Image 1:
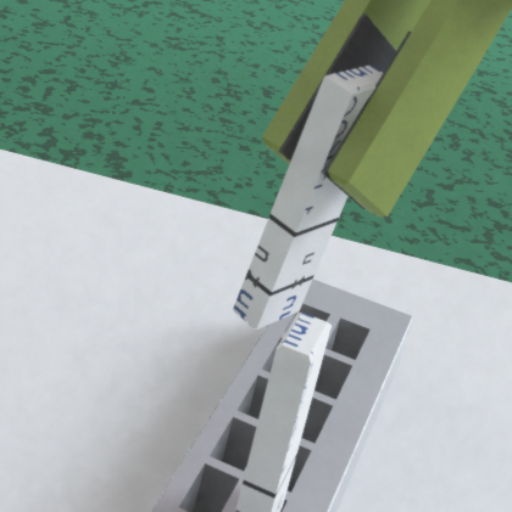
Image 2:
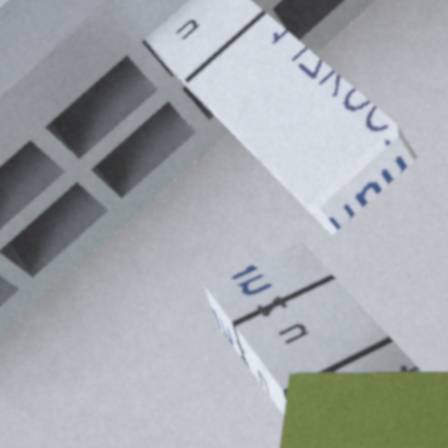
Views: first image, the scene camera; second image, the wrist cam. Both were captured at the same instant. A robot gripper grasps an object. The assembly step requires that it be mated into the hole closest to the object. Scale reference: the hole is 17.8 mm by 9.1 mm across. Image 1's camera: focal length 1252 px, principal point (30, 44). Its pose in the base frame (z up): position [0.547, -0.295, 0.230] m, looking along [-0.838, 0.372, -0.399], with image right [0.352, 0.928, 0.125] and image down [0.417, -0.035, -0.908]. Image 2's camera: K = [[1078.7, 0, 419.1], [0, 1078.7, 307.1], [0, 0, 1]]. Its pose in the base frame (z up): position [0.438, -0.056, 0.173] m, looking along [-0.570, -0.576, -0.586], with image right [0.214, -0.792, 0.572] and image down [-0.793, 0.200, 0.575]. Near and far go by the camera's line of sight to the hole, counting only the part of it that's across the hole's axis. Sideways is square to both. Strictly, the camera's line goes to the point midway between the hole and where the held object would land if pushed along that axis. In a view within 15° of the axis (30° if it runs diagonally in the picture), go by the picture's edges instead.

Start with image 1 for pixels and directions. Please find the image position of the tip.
(264, 313)
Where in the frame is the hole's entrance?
(238, 443)
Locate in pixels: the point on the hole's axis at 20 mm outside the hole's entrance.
(253, 380)
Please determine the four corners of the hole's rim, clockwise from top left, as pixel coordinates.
(232, 416), (266, 430), (243, 471), (209, 456)
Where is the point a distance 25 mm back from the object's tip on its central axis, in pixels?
(299, 229)
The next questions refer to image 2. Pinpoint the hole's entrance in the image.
(144, 150)
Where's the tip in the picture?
(257, 279)
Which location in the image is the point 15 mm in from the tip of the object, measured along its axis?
(300, 332)
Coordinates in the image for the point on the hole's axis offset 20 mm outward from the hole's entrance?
(196, 210)
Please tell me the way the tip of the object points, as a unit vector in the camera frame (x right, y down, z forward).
[-0.52, -0.52, 0.68]
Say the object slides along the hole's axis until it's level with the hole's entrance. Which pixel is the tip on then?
(148, 154)
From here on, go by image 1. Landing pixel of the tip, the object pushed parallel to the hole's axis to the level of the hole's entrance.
(233, 441)
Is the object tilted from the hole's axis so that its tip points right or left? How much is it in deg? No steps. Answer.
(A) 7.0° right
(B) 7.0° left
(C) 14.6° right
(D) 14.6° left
B
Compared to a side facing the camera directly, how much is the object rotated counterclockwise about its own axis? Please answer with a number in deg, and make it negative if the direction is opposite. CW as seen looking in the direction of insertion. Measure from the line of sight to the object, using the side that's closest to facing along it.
-27.6
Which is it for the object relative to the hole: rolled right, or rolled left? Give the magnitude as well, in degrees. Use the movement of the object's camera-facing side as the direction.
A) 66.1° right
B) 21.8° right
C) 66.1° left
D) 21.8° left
D
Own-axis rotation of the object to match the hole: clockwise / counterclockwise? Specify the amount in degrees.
Counterclockwise, 21.8°
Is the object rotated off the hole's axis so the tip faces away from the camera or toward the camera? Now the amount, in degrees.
Away, 0.7°
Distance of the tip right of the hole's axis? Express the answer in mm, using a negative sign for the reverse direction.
-1.2
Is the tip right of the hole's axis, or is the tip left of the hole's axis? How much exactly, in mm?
Left, 1.2 mm
